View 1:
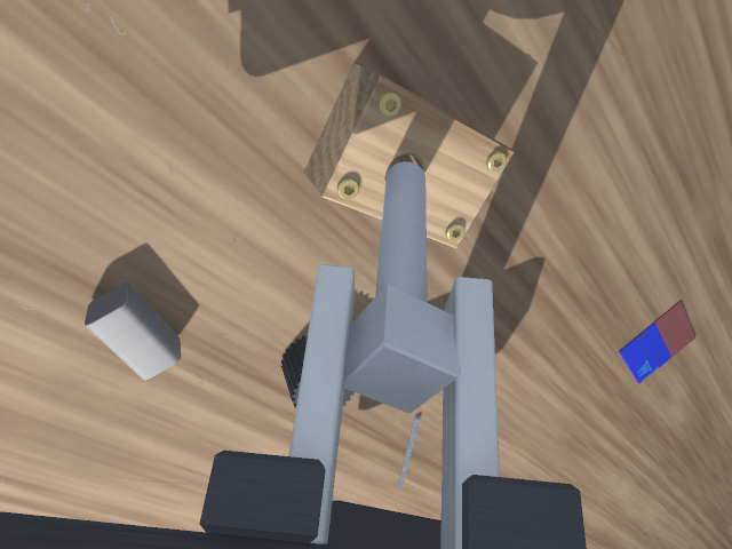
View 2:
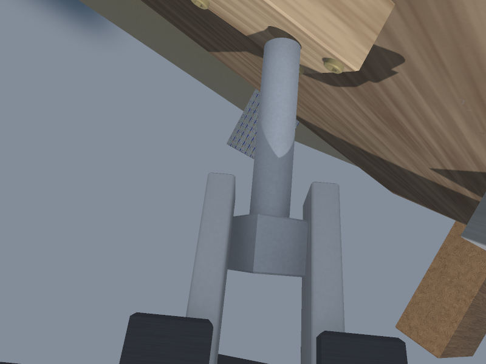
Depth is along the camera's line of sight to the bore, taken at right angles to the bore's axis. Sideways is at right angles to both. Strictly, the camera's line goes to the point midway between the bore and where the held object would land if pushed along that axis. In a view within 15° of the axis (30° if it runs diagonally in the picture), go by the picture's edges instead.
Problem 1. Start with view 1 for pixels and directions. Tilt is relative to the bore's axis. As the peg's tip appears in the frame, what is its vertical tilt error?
Tip tilted up
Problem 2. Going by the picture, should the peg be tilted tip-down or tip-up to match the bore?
tip-down
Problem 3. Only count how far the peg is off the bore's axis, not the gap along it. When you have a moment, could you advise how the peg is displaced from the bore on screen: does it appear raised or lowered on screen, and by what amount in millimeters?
Lowered, 0.9 mm
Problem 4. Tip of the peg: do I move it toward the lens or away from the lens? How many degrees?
Toward the lens, 10°
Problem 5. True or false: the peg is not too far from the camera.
True
